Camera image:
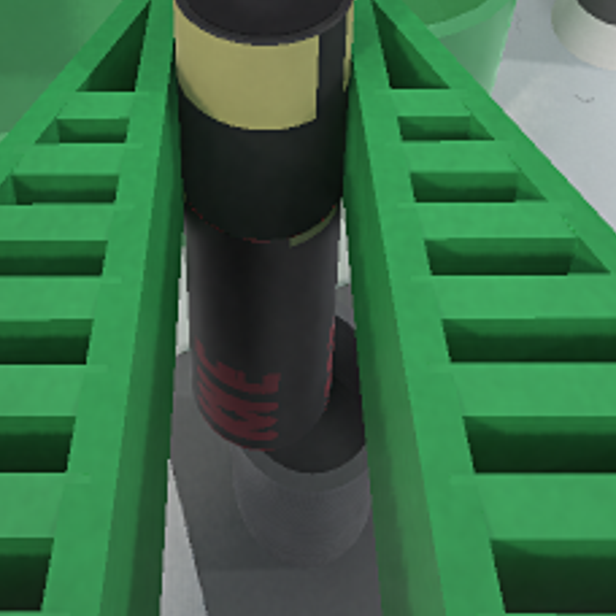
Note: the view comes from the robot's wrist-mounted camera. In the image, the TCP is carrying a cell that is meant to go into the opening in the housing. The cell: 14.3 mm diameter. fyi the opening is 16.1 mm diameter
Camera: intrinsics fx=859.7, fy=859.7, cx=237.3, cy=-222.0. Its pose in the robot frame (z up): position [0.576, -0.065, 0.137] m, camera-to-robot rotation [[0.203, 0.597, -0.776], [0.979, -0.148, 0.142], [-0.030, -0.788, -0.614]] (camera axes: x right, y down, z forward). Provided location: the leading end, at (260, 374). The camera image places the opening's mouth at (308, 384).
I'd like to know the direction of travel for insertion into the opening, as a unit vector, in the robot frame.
[0.00, 0.00, -1.00]
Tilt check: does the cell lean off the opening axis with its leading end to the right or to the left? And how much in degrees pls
0.5° left
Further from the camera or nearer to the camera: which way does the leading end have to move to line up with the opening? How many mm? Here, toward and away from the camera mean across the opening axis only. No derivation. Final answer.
2.9 mm further
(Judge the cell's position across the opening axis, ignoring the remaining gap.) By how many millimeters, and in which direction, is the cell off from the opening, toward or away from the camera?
2.9 mm toward the camera
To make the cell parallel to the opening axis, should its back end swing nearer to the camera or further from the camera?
Nearer
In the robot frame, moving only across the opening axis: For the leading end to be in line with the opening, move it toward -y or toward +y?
+y
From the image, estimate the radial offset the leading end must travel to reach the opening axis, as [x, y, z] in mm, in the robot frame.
[-1.5, 5.7, 0.0]
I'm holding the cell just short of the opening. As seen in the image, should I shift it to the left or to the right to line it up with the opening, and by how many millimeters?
To the right, 5.1 mm
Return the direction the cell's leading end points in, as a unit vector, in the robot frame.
[0.22, -0.07, -0.97]
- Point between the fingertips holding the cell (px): (261, 44)
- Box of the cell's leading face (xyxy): [191, 306, 330, 452]
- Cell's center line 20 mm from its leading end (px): (261, 240)
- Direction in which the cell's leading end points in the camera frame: [0.01, 0.91, 0.42]
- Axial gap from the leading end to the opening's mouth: 11.7 mm
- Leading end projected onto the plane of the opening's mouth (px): (262, 412)
